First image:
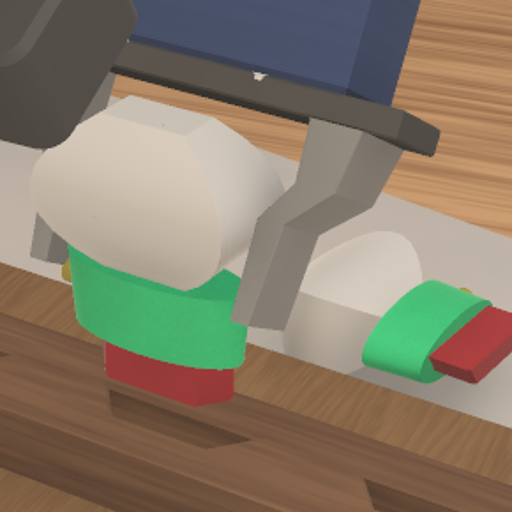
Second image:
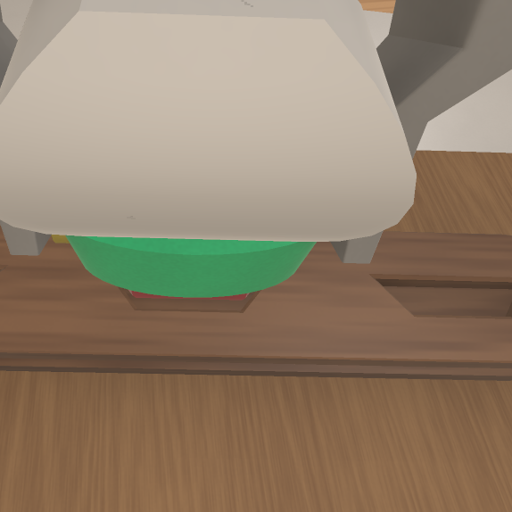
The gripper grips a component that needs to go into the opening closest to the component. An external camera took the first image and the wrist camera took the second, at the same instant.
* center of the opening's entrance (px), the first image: (169, 420)
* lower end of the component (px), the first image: (158, 385)
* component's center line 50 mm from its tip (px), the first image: (157, 185)
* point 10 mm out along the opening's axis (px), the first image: (169, 384)
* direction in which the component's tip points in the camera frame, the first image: [-0.04, 0.77, 0.64]
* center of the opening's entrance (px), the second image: (189, 289)
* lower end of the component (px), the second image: (189, 285)
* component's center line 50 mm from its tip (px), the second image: (196, 113)
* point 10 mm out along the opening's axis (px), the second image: (190, 272)
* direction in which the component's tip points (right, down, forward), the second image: [-0.03, 0.50, 0.87]
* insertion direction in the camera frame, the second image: [-0.03, 0.50, 0.87]
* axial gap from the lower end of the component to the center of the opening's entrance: 12 mm
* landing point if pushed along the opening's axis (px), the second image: (188, 305)
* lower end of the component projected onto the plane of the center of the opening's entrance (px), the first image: (159, 428)
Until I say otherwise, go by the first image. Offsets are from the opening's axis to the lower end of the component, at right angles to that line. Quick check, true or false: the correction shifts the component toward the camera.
False
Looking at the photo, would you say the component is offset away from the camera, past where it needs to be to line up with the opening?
No
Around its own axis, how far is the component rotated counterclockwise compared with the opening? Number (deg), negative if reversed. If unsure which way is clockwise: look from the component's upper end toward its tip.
0
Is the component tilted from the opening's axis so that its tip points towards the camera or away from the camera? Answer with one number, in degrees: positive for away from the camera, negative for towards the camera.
0
